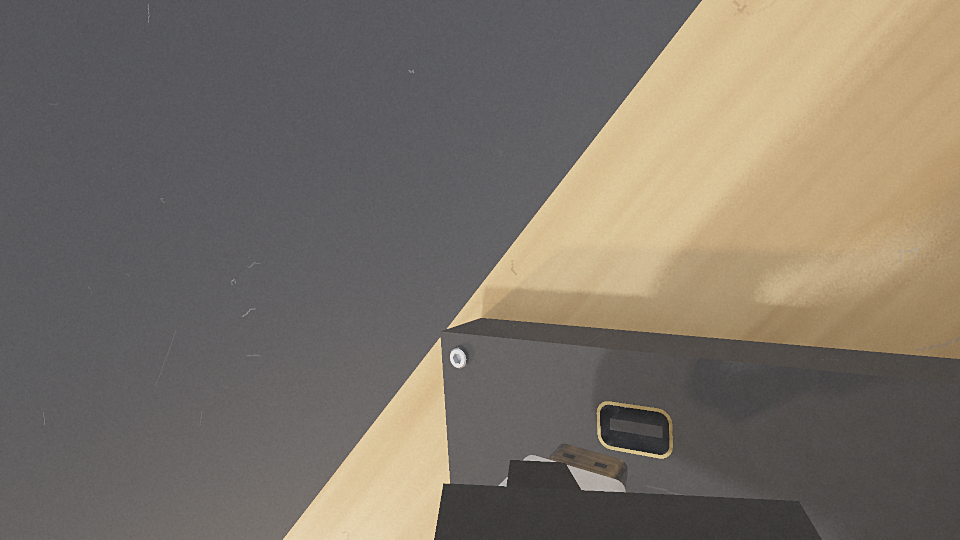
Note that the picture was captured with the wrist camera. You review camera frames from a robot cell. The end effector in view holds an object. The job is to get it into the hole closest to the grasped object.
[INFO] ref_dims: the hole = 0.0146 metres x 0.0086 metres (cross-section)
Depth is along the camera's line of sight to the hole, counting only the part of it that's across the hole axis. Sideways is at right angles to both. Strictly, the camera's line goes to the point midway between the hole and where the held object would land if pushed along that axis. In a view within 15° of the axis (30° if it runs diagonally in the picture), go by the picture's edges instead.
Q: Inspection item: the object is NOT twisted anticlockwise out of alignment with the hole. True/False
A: True

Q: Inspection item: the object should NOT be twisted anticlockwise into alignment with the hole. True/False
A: False

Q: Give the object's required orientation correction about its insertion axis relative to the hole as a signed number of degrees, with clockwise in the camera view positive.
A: -9°

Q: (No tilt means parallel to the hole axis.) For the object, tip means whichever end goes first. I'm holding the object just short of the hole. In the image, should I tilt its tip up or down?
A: Down

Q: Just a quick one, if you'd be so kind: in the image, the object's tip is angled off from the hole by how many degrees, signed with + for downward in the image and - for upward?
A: -8°

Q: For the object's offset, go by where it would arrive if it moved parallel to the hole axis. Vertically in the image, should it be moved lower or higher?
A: Higher

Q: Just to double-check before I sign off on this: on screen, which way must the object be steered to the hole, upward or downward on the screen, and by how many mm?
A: Upward, 1 mm

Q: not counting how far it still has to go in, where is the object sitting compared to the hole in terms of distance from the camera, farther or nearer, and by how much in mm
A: farther, 5 mm

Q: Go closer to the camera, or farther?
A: Closer.

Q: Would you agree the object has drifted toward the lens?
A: No
